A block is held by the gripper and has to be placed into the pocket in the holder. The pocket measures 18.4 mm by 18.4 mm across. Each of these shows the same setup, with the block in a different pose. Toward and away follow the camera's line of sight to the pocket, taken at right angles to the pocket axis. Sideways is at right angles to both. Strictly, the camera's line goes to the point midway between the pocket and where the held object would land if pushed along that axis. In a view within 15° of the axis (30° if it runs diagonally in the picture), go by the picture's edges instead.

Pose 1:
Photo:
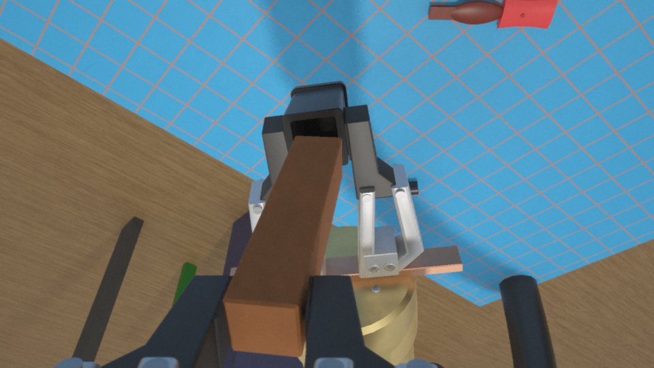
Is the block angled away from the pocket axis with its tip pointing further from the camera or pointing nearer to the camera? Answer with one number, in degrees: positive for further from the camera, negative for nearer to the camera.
-10.7
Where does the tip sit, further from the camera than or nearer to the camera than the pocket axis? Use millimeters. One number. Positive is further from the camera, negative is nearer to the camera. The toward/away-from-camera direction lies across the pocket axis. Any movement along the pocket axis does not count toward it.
0.9
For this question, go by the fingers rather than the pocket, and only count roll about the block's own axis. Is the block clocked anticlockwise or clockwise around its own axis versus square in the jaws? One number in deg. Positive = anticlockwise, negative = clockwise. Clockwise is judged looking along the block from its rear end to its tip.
0.8
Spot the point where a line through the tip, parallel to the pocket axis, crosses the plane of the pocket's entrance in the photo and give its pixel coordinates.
(321, 143)
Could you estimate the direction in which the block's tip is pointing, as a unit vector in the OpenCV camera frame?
[0.14, -0.52, 0.84]

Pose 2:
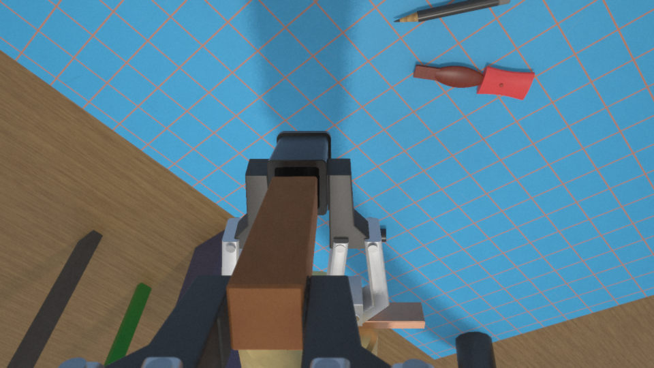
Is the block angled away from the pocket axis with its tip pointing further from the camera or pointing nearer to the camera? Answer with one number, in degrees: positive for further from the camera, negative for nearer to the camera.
0.0
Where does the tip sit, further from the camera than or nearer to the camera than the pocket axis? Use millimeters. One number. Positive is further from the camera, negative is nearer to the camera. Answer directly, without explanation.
0.0
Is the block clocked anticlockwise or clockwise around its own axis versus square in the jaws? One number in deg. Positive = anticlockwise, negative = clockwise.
0.0
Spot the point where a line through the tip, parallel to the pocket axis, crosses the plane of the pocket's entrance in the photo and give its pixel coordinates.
(297, 188)
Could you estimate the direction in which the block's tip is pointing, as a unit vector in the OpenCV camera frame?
[0.02, -0.31, 0.95]

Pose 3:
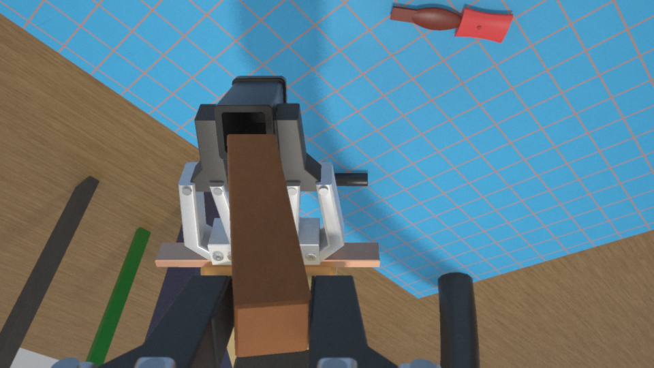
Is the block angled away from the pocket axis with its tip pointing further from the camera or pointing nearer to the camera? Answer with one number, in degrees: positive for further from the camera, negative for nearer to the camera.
-2.2
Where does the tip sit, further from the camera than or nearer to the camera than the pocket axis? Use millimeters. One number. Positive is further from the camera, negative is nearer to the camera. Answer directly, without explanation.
-4.1
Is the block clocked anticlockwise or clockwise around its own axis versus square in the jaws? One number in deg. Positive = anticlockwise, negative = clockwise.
-6.2
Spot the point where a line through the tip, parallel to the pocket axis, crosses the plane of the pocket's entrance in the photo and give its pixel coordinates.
(261, 131)
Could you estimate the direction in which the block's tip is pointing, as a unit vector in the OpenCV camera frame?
[-0.19, -0.54, 0.82]
